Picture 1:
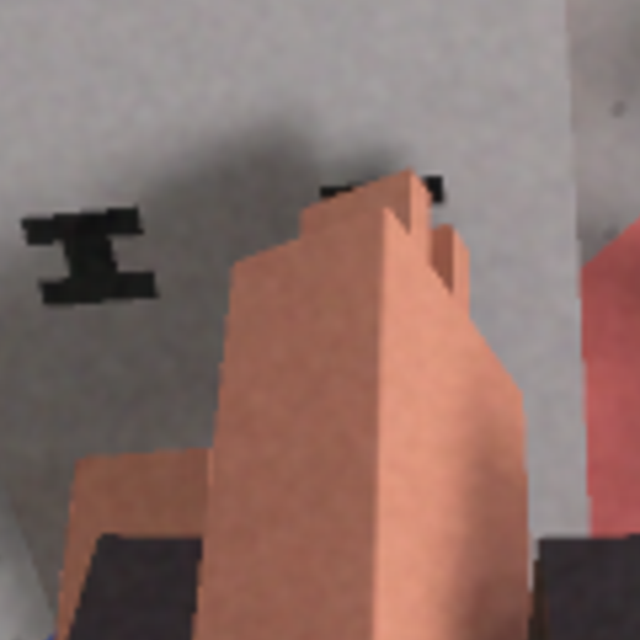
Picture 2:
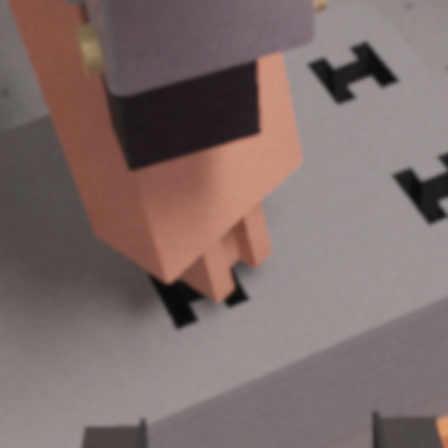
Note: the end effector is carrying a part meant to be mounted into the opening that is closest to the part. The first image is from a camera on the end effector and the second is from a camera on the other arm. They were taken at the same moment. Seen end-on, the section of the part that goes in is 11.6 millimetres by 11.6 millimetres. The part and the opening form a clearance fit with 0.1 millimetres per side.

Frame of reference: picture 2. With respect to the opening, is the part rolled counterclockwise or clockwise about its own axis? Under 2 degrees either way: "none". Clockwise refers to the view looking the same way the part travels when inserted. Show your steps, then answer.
Across its tip, its midline runs from (191, 285) to (243, 238)
Matched to the opening, that would run from (183, 277) to (251, 245)
So it's rolled about 22° counterclockwise
Answer: counterclockwise
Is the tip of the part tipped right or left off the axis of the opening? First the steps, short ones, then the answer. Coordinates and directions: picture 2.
Tip at (217, 261)
20 mm back along its center line: (190, 166)
If it were straight, that would be at (203, 168)
The difference has a component of 12.2 px left
At about 7.36 px/mm, that's 12.2 / 7.36 = 1.7 mm
Its tail end leans asin(1.7 / 20) = 5° that way, so its tip points right
Answer: right
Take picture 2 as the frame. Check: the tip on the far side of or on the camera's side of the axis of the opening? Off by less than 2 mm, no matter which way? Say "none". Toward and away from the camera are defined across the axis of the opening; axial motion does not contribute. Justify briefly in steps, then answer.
Picture 2: tip at (217, 261), opening at (197, 286)
Picture 1: tip at (385, 226), opening at (387, 229)
Let g be the gap along the axis, d the offset away from picture 2's camera, and s the offset to the right in picture 2
s ≈ 3.4 mm
In picture 2 it looks 3.1 mm out along the axis: 0.62 g + 0.78 d - 0.01 s = 3.1
In picture 1 it looks -0.1 mm across the axis (right is positive): -0.97 d + 0.22 s = -0.1
Solving: g = 4.0 mm, d = 0.9 mm
Answer: none
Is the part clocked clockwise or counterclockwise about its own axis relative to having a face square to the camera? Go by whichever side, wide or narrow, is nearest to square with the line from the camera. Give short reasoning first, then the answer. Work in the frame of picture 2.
Across its tip, its midline runs from (191, 285) to (243, 238)
Square to the camera, that would run from (181, 271) to (253, 251)
So it's rolled about 34° counterclockwise
Answer: counterclockwise
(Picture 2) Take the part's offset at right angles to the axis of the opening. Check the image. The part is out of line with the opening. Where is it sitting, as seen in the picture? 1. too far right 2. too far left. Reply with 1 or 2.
1
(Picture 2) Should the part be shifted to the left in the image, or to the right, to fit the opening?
It should be shifted to the left.
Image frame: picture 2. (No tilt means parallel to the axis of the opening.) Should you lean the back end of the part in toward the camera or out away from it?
toward
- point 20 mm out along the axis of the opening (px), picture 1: (395, 371)
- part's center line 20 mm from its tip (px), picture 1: (381, 384)
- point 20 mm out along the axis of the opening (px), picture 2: (182, 196)
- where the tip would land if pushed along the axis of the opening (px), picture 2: (220, 278)
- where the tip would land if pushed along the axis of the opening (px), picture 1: (384, 200)
